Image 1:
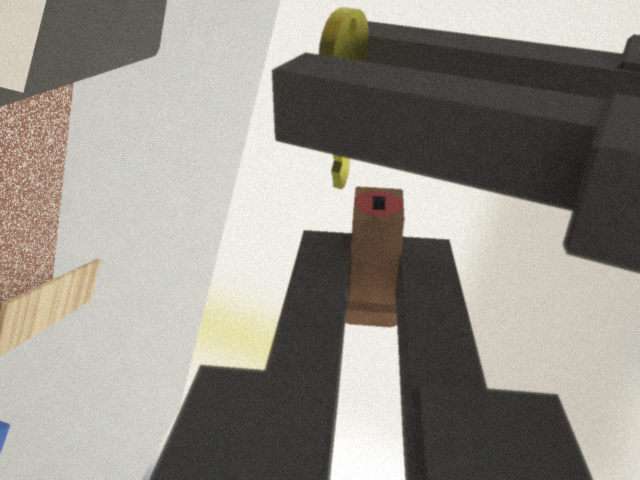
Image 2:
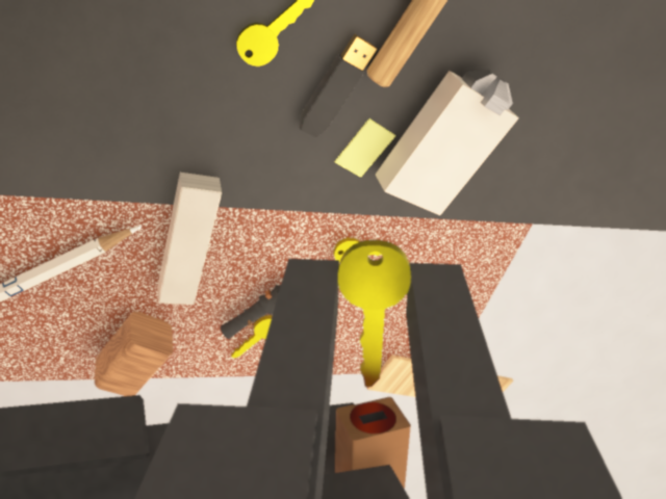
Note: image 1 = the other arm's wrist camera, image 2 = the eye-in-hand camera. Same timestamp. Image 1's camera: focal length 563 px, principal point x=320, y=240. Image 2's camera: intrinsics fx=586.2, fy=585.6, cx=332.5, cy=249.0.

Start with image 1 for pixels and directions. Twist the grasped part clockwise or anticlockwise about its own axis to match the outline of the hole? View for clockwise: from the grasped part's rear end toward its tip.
anticlockwise
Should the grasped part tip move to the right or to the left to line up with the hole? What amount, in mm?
right, 10 mm
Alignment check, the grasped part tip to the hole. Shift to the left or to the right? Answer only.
right
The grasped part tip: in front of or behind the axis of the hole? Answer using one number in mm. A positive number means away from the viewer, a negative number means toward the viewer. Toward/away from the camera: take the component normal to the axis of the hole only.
3
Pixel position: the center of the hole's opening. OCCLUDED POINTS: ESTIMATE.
x=378, y=203
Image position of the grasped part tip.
x=338, y=187
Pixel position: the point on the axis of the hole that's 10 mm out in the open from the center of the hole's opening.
x=381, y=167
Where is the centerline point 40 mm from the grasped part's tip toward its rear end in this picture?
x=345, y=23
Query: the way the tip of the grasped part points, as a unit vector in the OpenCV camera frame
[-0.02, 0.83, 0.56]
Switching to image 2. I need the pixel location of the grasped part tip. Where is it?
x=368, y=384
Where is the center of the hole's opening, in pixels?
x=373, y=417
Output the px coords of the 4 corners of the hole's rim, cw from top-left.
x=358, y=416, x=382, y=410, x=387, y=418, x=363, y=424
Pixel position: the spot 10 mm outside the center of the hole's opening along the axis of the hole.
x=374, y=386
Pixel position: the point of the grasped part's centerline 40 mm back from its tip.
x=375, y=253
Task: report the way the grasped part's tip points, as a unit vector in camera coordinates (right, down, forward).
[-0.02, 0.90, 0.43]
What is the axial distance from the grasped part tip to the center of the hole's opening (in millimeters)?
2 mm
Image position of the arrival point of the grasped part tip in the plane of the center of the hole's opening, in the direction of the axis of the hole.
x=367, y=390
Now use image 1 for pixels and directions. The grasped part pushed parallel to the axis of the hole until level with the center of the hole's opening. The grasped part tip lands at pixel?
x=338, y=195
